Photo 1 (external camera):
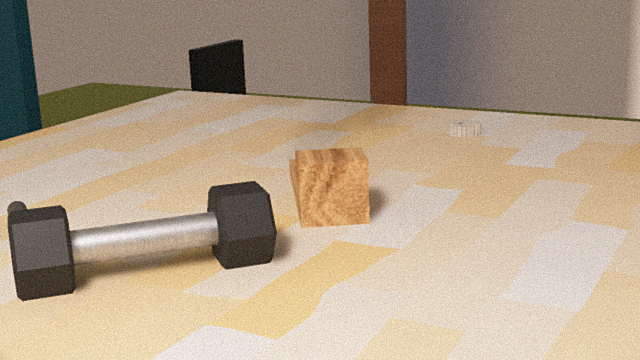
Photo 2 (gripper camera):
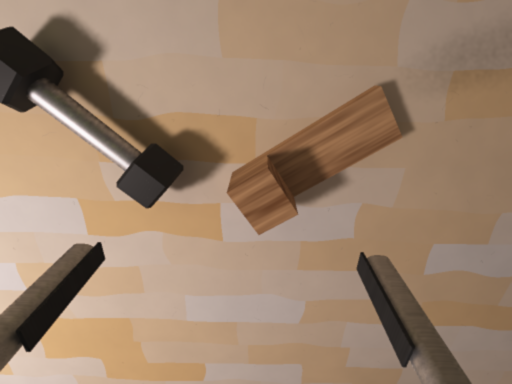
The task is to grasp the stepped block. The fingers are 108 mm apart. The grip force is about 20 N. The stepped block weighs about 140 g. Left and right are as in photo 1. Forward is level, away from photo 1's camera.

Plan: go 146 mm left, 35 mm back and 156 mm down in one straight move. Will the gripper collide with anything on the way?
No.
